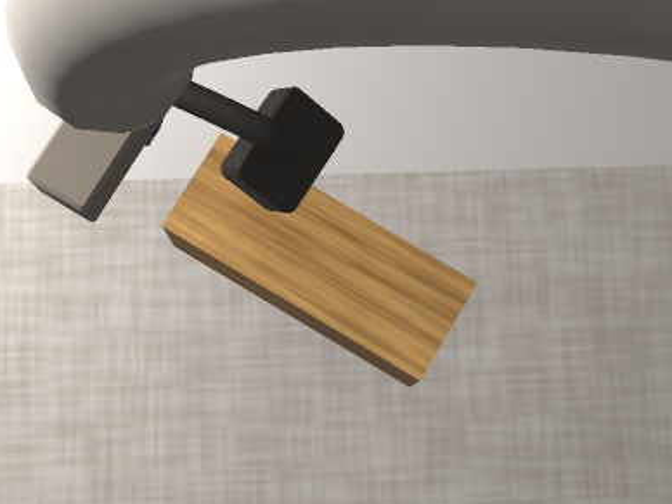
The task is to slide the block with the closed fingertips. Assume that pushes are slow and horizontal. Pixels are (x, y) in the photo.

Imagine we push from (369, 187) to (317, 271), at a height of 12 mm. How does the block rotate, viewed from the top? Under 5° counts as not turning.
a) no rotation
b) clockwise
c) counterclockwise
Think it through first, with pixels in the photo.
In the photo, it goes mostly down.
The center of mass is at (318, 263). Projected to the push's height, it's at (317, 268).
The push's line passes through the center of mass.
Pushing down, through the center of mass, slides it with almost no turn.
Answer: a
